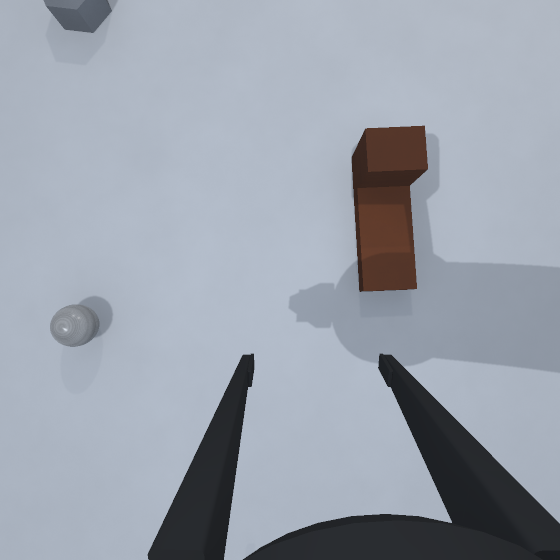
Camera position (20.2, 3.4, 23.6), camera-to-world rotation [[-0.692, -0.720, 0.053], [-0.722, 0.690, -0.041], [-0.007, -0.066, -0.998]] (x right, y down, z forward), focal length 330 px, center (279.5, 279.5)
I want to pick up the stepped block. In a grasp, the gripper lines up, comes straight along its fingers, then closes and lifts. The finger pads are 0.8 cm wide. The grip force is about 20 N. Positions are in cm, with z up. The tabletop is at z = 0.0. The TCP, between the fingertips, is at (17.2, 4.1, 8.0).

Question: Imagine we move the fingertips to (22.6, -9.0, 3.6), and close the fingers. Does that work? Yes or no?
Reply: Yes

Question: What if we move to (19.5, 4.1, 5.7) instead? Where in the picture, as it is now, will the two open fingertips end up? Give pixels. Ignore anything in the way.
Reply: (227, 321) and (335, 321)

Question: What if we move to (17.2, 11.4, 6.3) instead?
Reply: (153, 455) and (267, 455)
